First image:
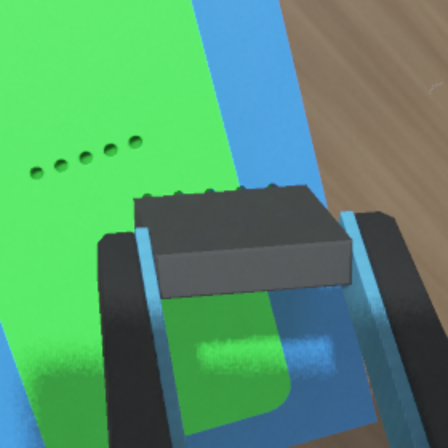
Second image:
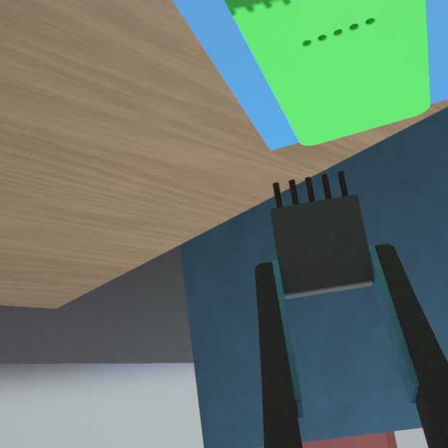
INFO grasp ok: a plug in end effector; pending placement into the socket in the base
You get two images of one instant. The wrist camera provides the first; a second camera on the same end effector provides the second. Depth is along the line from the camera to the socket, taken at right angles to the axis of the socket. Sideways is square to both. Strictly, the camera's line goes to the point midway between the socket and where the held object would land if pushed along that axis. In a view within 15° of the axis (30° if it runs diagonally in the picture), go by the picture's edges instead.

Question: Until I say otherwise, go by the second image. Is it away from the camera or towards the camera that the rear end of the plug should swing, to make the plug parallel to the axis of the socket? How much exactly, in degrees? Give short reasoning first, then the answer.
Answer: Tip at (307, 178)
20 mm back along its center line: (324, 266)
If it were straight, that would be at (324, 266)
The difference has a component of 1.0 px away from the camera
At about 1.28 px/mm, that's 1.0 / 1.28 = 0.8 mm
Its rear end leans asin(0.8 / 20) = 2° that way, so its tip points towards the camera
Answer: towards, 2 degrees

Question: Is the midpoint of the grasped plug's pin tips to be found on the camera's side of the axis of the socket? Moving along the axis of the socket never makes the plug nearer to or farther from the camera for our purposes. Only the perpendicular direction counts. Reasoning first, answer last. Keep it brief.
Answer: The second image: tip at (307, 178), socket at (337, 32)
The first image: tip at (209, 193), socket at (86, 158)
Let g be the gap along the axis, d the offset away from the second image's camera, and s the offset to the right in the second image
s ≈ -12.2 mm
In the second image it looks 26.4 mm out along the axis: 0.82 g + 0.58 d + 0.03 s = 26.4
In the first image it looks 7.5 mm out along the axis: 0.31 g - 0.95 d - 0.05 s = 7.5
Solving: g = 30.7 mm, d = 2.8 mm
Answer: no

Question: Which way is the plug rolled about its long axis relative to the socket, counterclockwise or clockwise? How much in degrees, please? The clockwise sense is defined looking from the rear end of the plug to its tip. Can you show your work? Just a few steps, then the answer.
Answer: Across its tip, its midline runs from (272, 184) to (343, 171)
Matched to the socket, that would run from (273, 187) to (343, 168)
So it's rolled about 14° clockwise
Answer: clockwise, 14 degrees
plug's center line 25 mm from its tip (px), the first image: (253, 270)
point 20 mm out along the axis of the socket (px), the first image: (99, 207)
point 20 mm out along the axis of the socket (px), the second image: (355, 113)
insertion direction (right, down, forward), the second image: [-0.13, -0.96, 0.26]
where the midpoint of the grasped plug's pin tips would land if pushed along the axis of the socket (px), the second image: (285, 55)
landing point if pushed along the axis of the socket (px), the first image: (171, 119)

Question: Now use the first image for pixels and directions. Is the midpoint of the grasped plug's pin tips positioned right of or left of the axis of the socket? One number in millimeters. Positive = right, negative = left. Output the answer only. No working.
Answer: 12.5
